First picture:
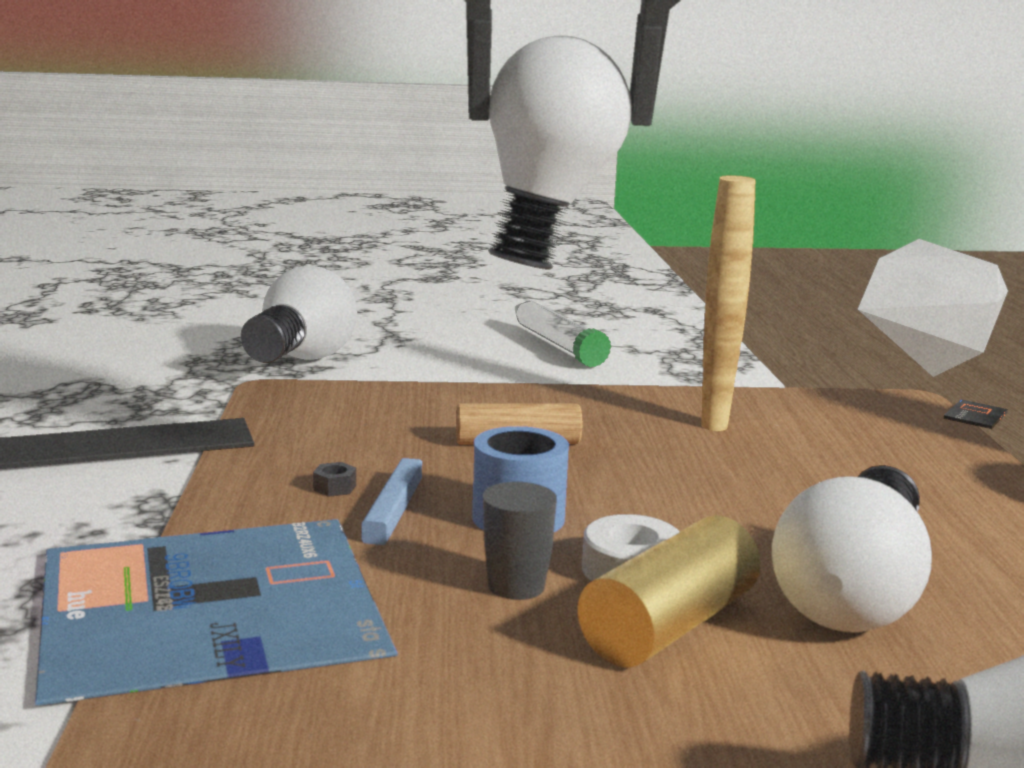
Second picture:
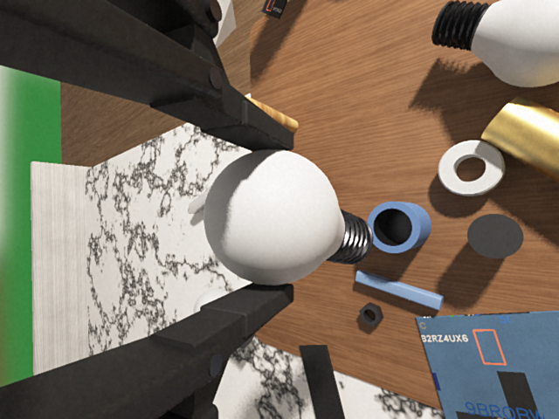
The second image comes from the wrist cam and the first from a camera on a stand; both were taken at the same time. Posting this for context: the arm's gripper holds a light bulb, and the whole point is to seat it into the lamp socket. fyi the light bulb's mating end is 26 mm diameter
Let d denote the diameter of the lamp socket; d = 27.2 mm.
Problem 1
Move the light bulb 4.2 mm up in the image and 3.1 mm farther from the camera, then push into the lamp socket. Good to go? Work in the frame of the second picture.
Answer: Not yet. Tilt the light bulb's tail end 14.1° down in the image and 4.7° closer to the camera, pivoting on its leading end. Then make that move, and slide it straight in.
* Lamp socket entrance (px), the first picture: (521, 442)
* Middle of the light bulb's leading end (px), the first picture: (519, 261)
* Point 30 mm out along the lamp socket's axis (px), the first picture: (524, 370)
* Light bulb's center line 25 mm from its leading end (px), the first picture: (537, 195)
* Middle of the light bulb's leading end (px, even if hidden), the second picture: (351, 240)
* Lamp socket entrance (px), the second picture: (391, 227)
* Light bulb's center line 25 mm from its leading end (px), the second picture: (321, 231)
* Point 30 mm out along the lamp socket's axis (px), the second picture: (376, 229)
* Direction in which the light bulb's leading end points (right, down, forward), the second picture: [0.73, 0.22, 0.65]
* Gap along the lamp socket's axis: 73.7 mm
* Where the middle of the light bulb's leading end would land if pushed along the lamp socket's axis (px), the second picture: (397, 232)
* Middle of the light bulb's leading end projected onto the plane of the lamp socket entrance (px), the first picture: (512, 446)
